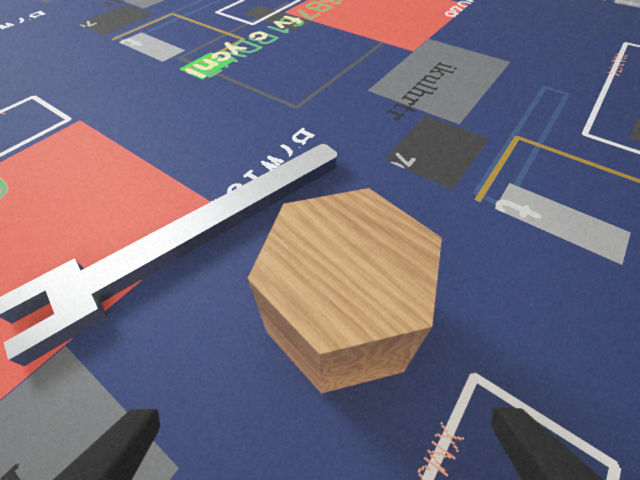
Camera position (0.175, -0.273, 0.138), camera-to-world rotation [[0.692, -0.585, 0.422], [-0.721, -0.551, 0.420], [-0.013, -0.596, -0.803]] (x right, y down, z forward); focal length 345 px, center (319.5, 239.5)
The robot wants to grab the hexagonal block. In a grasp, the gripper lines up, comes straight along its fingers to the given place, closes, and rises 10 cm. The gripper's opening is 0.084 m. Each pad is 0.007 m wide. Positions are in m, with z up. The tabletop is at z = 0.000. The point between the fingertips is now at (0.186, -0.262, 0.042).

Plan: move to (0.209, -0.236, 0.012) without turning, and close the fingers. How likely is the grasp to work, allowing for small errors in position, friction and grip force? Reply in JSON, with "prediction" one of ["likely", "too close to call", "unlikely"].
{"prediction": "too close to call"}

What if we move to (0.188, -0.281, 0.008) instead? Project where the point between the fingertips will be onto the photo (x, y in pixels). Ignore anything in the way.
(375, 478)

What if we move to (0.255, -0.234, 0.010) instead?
(384, 256)

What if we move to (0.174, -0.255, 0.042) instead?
(269, 434)

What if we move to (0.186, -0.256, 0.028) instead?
(309, 409)

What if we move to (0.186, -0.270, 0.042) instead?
(348, 442)

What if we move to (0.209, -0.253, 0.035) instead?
(355, 339)

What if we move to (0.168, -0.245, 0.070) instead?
(188, 399)
